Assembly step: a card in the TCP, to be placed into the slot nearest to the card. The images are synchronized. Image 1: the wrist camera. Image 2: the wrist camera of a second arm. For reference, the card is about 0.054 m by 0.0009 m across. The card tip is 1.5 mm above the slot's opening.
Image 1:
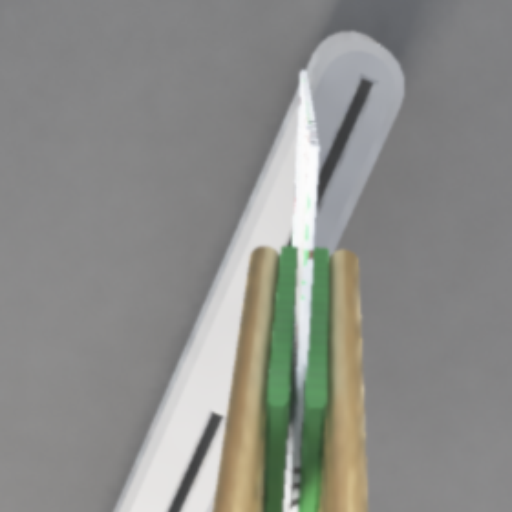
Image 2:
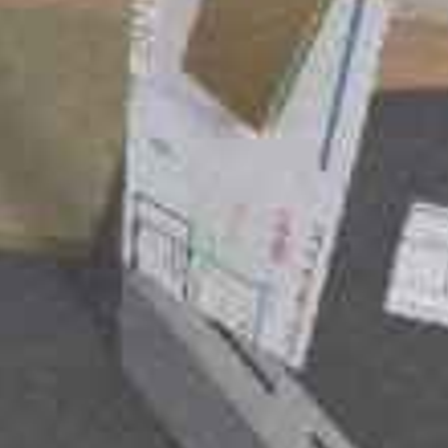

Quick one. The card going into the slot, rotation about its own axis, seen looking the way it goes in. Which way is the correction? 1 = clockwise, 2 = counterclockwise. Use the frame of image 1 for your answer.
1

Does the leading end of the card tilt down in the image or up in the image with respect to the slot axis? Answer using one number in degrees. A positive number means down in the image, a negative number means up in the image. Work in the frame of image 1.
-0.4

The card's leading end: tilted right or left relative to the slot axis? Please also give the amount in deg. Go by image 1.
0.9 deg left

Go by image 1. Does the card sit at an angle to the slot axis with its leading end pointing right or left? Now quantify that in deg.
0.9 deg left

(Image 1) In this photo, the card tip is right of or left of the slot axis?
left
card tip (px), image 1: (296, 222)
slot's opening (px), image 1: (304, 221)
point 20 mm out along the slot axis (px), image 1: (304, 248)
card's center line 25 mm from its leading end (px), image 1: (296, 257)
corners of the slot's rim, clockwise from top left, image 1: (361, 78), (373, 83), (251, 356), (239, 351)
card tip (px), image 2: (208, 314)
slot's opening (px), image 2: (211, 316)
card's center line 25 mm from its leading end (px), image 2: (219, 231)
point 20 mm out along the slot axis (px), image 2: (219, 251)
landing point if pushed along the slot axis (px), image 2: (207, 319)
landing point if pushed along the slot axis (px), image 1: (296, 220)
